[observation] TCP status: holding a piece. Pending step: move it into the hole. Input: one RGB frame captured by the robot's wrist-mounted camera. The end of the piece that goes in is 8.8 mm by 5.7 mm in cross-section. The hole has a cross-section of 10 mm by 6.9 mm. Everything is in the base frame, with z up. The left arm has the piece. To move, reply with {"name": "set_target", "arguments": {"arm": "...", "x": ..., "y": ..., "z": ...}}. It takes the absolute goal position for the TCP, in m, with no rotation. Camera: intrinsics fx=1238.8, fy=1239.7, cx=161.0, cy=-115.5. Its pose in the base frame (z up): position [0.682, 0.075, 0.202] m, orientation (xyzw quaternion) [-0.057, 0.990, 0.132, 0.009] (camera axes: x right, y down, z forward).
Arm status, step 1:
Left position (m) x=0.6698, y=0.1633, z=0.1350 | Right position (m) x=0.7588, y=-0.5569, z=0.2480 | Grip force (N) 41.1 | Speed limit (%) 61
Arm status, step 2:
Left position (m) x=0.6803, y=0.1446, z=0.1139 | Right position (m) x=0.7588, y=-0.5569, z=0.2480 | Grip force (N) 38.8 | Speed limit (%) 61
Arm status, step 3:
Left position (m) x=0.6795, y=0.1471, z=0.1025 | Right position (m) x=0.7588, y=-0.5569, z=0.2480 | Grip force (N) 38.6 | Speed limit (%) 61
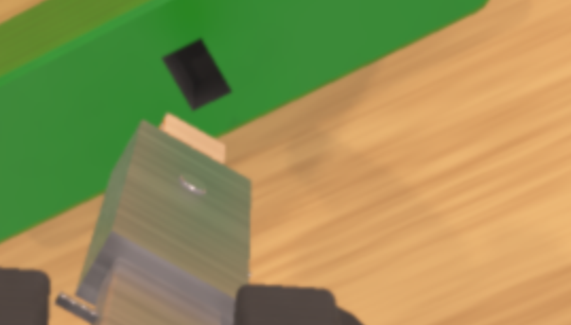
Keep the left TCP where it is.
{"name": "set_target", "arguments": {"arm": "left", "x": 0.6795, "y": 0.1471, "z": 0.1025}}
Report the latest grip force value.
38.6 N
